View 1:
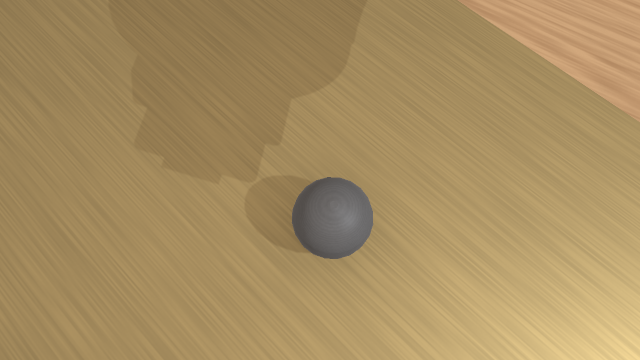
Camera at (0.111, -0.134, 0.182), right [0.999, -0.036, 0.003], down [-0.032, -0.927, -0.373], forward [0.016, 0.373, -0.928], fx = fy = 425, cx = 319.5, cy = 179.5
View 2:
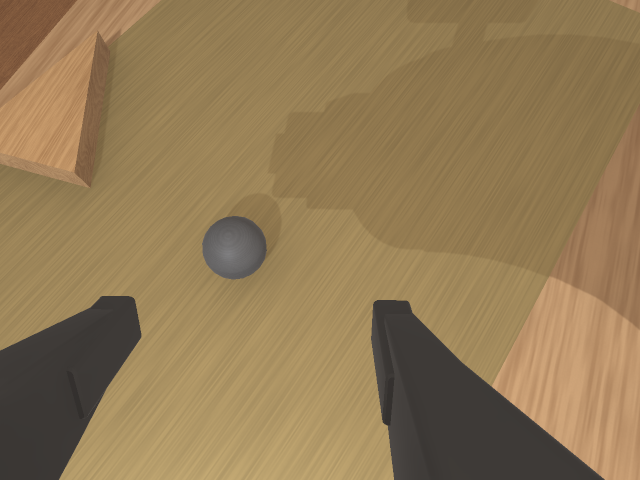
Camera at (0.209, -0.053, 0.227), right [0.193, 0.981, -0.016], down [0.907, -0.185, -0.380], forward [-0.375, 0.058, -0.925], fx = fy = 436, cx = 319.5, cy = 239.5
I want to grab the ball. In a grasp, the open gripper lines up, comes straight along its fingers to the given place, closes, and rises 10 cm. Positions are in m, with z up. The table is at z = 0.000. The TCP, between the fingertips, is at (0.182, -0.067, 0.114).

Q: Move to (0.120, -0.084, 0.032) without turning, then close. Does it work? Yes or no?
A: No

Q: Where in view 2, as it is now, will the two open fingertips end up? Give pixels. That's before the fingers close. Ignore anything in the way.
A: (166, 238) and (291, 239)

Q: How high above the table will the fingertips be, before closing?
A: 0.032 m
